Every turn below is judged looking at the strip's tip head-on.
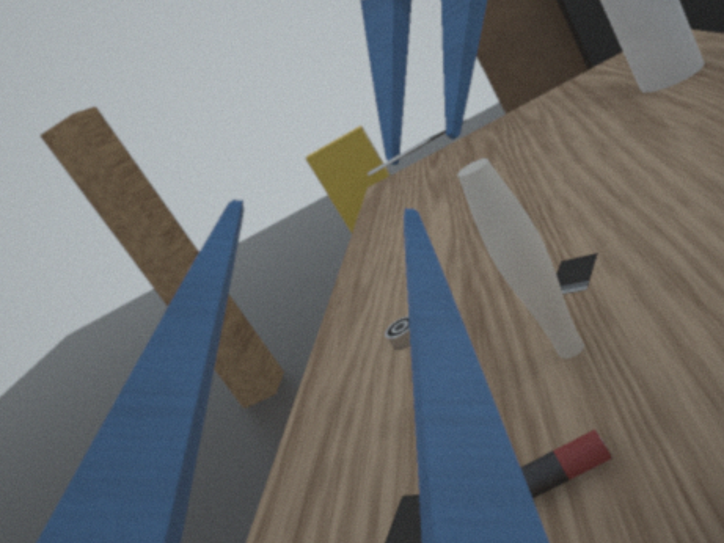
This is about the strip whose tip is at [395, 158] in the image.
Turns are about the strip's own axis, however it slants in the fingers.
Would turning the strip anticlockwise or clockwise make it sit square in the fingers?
Clockwise
